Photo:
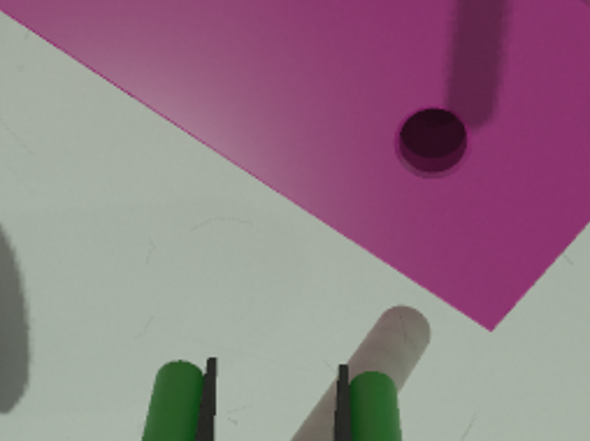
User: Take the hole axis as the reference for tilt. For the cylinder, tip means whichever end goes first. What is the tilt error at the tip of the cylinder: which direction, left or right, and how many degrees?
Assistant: Right, 13°
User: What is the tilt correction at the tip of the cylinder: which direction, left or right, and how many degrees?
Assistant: Left, 13°
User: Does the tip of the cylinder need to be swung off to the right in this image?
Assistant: No.
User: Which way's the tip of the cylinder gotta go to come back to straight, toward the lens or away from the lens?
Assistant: Toward
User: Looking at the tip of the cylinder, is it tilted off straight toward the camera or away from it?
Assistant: Away
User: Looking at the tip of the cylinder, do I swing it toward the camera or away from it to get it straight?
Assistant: Toward
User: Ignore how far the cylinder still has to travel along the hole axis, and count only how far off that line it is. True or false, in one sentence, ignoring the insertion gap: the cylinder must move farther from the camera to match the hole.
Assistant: False, it must not move farther from the camera.
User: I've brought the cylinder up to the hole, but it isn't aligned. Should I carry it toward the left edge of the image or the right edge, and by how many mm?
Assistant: The right edge, 3 mm
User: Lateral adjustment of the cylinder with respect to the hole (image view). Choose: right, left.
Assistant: Right
